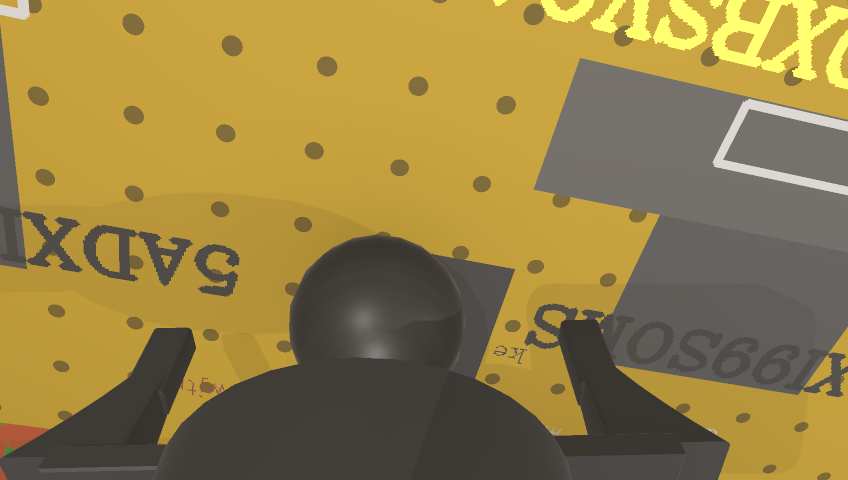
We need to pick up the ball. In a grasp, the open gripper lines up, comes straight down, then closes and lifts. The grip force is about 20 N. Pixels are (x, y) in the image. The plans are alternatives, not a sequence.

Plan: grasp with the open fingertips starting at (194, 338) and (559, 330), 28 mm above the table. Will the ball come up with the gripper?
Yes

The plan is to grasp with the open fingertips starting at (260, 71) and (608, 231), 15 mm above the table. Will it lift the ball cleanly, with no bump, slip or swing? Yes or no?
No

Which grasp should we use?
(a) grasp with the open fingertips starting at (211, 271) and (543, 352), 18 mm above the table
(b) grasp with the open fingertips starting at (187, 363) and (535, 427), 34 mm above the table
(a)

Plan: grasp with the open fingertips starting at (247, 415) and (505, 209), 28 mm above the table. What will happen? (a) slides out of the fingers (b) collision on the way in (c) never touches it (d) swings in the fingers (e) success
e

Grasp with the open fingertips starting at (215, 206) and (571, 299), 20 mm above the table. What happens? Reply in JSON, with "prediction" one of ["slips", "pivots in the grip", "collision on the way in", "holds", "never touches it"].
{"prediction": "slips"}

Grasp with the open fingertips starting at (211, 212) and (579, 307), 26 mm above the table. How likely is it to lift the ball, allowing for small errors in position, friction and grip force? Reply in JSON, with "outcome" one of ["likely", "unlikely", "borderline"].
{"outcome": "unlikely"}

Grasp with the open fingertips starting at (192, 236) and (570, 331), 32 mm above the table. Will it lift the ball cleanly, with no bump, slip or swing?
No

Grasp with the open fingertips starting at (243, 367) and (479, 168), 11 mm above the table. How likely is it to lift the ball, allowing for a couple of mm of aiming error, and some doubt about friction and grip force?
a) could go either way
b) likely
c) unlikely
b
